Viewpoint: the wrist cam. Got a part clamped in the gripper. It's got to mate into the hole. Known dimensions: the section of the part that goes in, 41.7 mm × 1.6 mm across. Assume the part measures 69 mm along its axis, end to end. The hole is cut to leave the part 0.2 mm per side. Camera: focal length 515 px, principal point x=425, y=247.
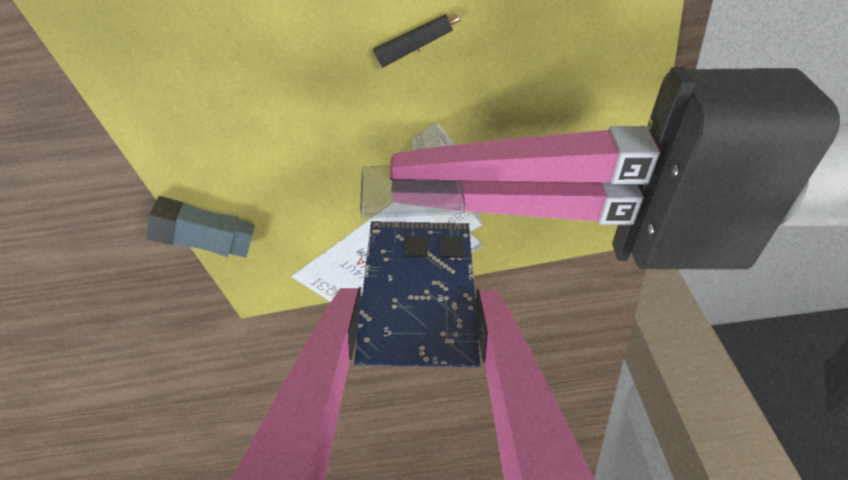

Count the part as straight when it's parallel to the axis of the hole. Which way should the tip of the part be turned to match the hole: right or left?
Left

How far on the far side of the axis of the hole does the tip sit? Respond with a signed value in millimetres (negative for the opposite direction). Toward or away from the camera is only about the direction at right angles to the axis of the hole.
-3.0

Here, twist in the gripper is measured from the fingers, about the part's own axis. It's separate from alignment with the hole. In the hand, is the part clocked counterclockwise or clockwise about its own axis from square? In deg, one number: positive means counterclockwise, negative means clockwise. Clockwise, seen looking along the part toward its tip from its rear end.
0

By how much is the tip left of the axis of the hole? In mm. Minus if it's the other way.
-2.7

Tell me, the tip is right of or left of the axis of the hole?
Right

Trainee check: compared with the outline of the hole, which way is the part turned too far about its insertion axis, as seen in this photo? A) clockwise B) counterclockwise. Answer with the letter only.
A

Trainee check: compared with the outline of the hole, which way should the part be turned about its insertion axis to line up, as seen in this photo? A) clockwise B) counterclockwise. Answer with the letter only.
B

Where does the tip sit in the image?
x=420, y=223

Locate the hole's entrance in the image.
x=413, y=211

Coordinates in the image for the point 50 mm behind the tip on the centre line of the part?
x=418, y=318

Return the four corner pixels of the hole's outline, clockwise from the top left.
x=365, y=212, x=460, y=207, x=460, y=211, x=365, y=216

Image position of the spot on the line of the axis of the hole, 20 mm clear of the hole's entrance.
x=414, y=243

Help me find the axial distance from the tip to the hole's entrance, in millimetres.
10.9 mm

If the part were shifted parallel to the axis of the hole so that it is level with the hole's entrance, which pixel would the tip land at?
x=418, y=206

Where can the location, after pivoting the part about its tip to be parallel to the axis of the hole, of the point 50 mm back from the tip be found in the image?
x=426, y=318

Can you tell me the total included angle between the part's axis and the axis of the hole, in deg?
4 degrees
